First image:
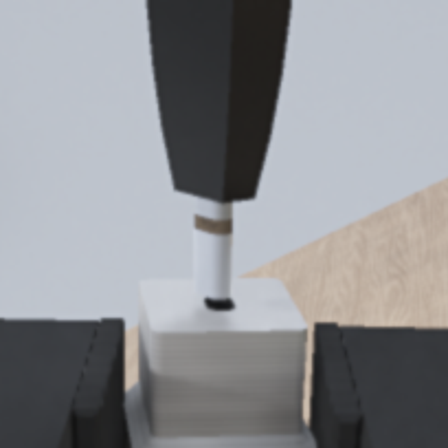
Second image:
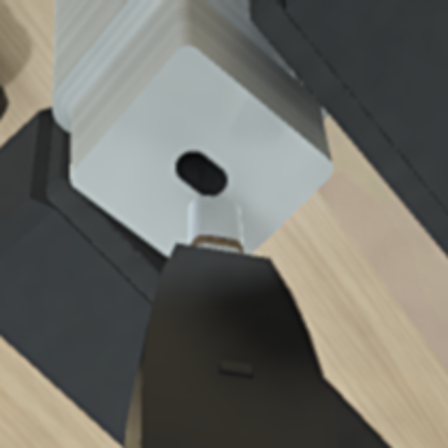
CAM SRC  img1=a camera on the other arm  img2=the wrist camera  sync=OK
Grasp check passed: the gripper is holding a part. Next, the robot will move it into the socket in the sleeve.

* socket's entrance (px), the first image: x=219, y=303
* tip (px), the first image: x=212, y=293
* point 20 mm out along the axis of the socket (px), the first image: x=226, y=60
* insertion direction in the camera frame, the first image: [-0.02, 0.89, 0.45]
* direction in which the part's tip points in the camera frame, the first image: [-0.02, 0.91, 0.42]
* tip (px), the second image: x=214, y=210
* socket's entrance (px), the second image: x=201, y=174
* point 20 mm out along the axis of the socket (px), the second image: x=217, y=336
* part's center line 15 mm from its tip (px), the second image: x=220, y=326
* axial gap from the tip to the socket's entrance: 1.5 mm
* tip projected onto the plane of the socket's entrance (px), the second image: x=213, y=199
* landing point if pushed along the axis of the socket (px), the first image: x=212, y=310

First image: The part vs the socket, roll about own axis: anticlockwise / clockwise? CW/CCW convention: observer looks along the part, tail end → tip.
anticlockwise

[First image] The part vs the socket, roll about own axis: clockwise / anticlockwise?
anticlockwise

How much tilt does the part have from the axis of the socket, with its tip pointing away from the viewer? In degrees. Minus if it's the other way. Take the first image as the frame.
-2

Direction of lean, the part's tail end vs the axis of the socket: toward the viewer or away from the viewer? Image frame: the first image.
away

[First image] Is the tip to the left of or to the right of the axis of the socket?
left

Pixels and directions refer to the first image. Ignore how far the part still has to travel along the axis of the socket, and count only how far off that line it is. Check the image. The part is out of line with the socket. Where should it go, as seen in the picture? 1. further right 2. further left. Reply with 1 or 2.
1

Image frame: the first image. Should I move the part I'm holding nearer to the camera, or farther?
I should move it farther.

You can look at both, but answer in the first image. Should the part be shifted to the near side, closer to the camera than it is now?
No

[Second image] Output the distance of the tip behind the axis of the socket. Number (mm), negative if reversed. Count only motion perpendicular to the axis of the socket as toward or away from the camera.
+2.1
